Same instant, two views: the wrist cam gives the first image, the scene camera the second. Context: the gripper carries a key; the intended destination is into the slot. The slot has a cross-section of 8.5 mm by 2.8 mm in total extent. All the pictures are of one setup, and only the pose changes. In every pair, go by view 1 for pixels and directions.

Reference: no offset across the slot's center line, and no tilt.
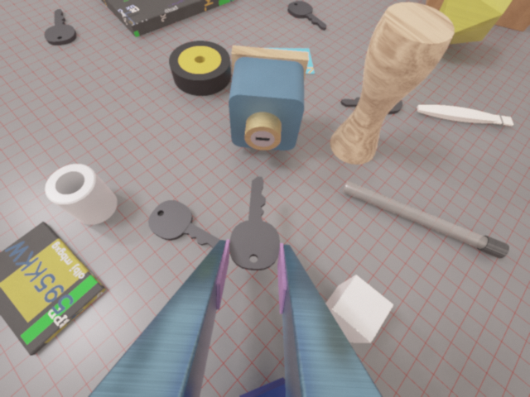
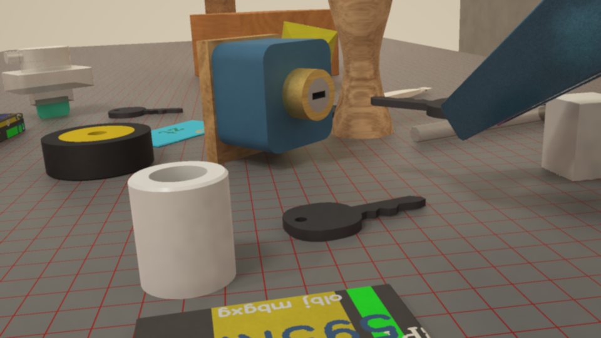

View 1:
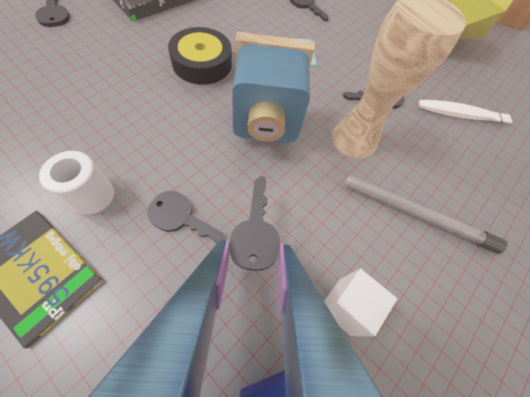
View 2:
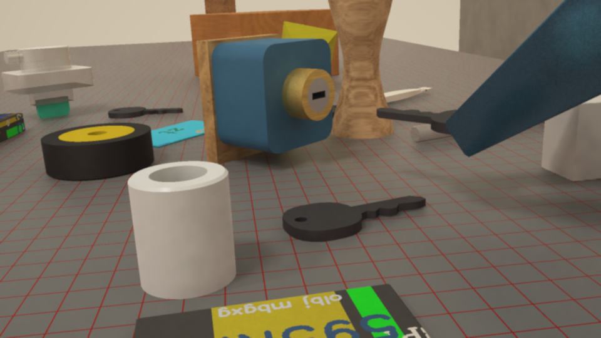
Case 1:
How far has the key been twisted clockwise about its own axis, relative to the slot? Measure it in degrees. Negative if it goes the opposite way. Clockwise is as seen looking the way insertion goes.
-2
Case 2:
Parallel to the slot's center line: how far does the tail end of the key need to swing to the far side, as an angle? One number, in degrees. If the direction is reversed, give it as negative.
0
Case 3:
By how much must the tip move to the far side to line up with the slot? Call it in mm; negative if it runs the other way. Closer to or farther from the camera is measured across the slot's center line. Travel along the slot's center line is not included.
-4
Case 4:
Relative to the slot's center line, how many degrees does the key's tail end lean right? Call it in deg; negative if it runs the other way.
-2
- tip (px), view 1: [262, 177]
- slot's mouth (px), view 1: [266, 129]
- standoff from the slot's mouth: 30 mm
